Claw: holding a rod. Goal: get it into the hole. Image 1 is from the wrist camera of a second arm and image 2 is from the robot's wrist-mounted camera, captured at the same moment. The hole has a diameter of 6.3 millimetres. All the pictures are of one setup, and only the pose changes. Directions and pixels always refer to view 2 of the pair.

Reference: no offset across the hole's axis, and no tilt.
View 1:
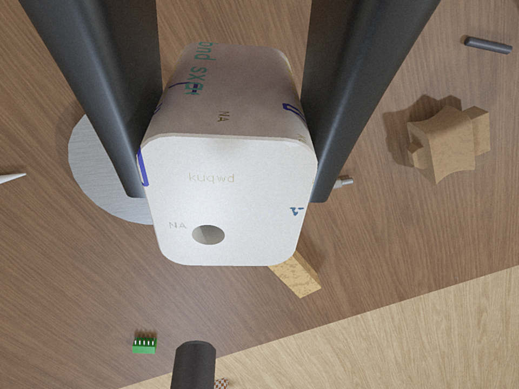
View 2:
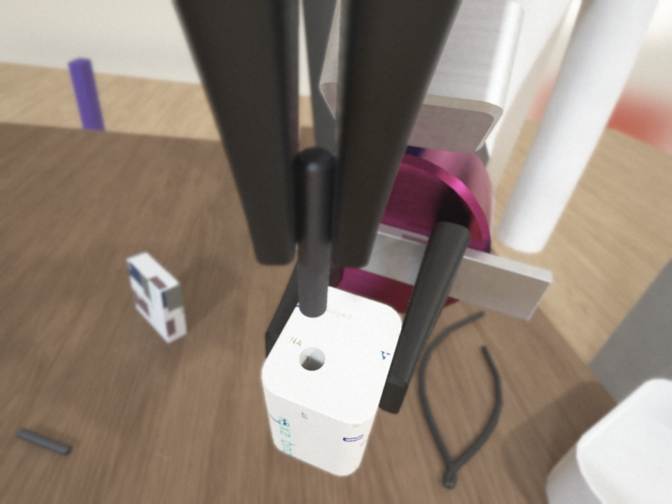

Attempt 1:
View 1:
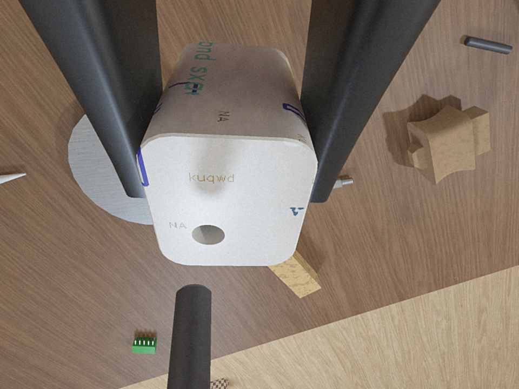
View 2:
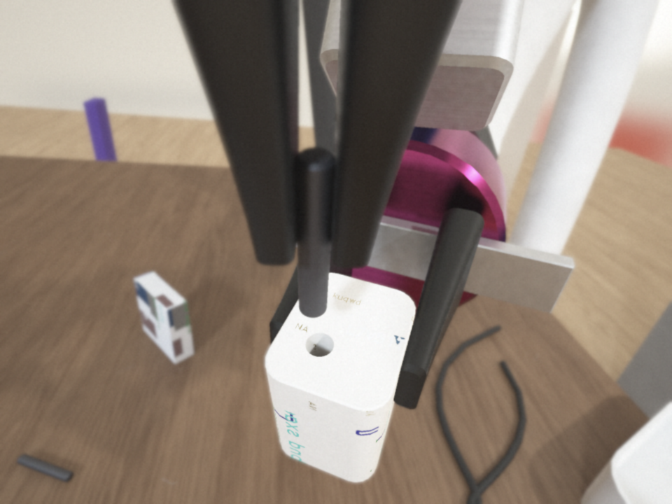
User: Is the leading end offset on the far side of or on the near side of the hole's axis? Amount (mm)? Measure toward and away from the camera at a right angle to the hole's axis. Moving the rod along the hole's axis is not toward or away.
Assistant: 0.6 mm to the far side
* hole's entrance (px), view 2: (319, 344)
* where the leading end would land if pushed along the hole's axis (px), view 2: (314, 342)
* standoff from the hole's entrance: 11.2 mm

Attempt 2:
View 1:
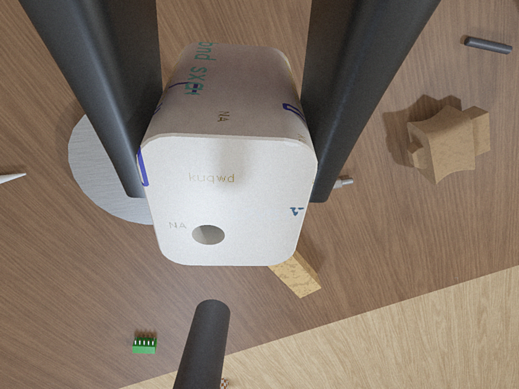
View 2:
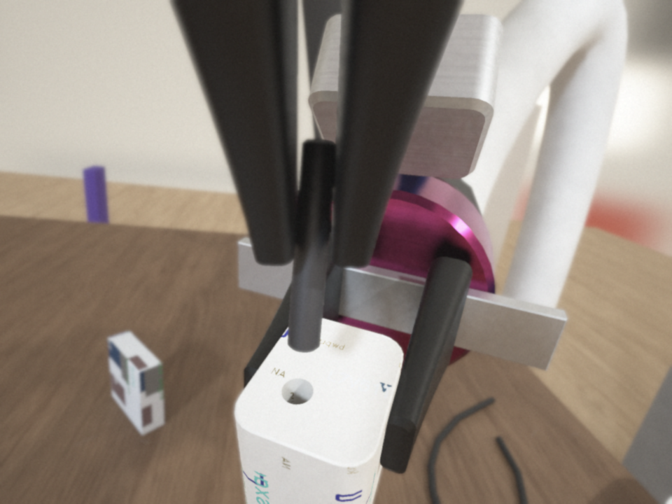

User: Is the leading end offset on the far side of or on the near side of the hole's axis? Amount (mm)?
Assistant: 2.3 mm to the near side
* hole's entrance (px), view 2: (297, 391)
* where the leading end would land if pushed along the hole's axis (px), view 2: (302, 400)
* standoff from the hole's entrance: 13.7 mm
